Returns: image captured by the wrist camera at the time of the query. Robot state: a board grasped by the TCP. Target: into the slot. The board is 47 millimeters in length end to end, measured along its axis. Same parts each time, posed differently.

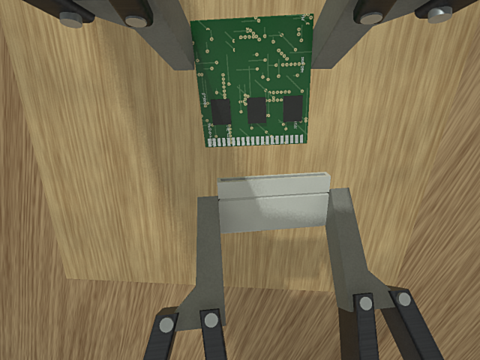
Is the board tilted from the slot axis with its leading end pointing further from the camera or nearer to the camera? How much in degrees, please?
further, 7°
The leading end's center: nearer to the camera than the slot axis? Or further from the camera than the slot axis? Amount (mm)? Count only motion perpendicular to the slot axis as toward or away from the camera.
further, 8.9 mm
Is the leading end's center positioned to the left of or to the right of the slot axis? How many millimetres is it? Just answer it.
left, 7.7 mm
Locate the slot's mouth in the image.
[274, 177]
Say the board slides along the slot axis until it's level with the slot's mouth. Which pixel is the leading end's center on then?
[255, 169]
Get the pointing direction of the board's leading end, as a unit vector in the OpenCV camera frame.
[0.05, 0.88, 0.48]

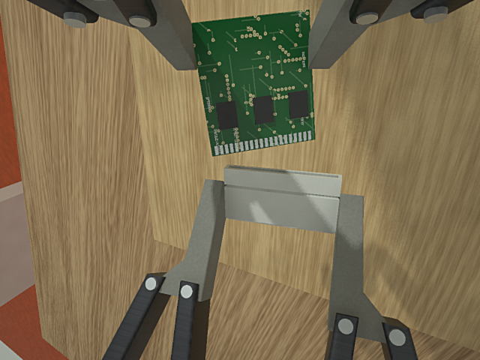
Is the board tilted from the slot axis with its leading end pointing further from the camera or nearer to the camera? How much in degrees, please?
nearer, 1°
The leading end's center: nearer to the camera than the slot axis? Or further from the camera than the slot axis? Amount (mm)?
further, 5.8 mm
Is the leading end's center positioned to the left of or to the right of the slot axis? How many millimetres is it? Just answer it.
left, 6.7 mm
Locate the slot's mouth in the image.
[280, 171]
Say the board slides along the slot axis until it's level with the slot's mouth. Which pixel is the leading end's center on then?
[264, 166]
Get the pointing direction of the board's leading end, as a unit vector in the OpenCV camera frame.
[0.12, 0.93, 0.34]

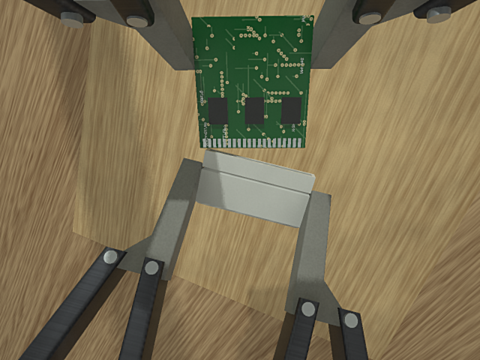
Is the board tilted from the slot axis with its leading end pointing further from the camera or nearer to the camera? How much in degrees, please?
further, 6°
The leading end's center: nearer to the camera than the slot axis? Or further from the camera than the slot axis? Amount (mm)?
0.0 mm
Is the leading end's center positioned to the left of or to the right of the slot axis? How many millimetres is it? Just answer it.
left, 4.7 mm
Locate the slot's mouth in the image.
[260, 162]
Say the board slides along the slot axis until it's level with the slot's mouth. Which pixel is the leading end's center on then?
[249, 159]
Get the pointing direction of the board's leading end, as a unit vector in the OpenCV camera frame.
[0.01, 0.93, 0.37]

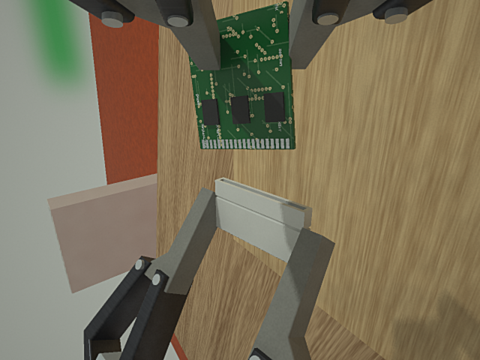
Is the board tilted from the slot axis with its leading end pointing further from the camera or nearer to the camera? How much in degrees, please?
nearer, 5°
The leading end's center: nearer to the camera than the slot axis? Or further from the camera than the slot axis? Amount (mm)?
further, 5.2 mm
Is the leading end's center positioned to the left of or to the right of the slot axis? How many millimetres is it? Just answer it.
left, 5.8 mm
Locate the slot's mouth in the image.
[258, 192]
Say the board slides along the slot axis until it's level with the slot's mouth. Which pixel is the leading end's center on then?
[243, 187]
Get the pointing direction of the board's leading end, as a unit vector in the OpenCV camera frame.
[0.09, 0.96, 0.25]

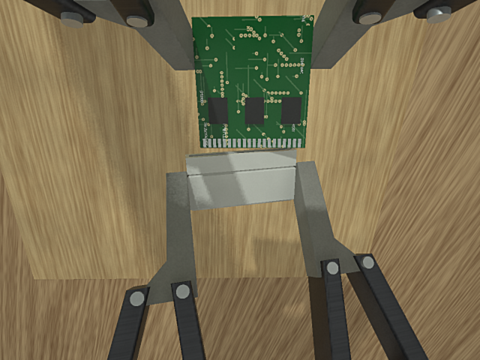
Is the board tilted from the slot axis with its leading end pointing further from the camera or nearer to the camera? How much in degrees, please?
0°
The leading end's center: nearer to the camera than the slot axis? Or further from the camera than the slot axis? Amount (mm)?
nearer, 0.7 mm
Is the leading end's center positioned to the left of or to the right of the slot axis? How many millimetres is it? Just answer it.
right, 4.2 mm
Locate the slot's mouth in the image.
[242, 152]
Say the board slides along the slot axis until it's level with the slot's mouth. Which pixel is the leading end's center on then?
[252, 152]
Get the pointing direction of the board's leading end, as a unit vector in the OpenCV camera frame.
[0.01, 0.93, 0.37]

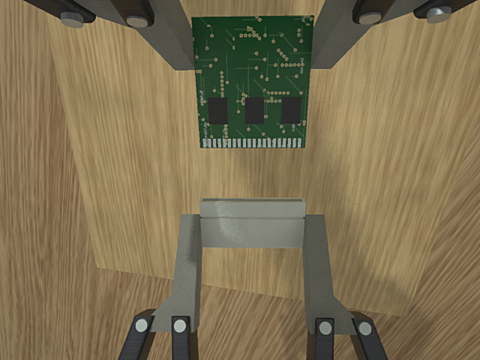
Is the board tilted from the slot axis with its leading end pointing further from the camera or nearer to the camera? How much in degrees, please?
0°
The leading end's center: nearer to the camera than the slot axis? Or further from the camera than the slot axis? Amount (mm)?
0.0 mm
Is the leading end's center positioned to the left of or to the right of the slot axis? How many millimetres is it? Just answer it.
0.0 mm
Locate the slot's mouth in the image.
[252, 200]
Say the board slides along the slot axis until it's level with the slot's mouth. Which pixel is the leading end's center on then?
[252, 200]
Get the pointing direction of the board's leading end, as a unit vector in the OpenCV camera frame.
[0.01, 0.93, 0.37]

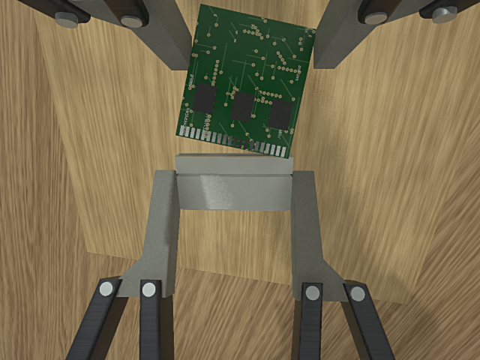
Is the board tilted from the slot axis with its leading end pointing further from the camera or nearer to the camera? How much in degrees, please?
nearer, 17°
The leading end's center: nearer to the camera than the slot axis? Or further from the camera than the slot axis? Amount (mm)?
nearer, 5.2 mm
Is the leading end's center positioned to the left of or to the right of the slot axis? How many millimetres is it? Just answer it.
left, 0.6 mm
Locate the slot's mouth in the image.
[234, 154]
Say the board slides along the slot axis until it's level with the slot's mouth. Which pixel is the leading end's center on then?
[232, 159]
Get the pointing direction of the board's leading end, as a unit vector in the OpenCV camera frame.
[-0.21, 0.98, 0.08]

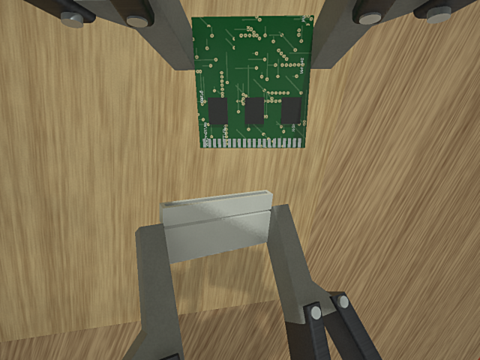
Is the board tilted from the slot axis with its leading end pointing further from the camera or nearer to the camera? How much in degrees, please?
further, 4°
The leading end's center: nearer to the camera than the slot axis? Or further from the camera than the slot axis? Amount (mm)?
further, 11.6 mm
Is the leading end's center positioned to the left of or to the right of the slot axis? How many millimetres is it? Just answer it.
right, 11.0 mm
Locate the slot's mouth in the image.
[220, 198]
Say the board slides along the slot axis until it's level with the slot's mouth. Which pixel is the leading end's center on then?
[248, 189]
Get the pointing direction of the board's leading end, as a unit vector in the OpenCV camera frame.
[0.01, 0.93, 0.37]
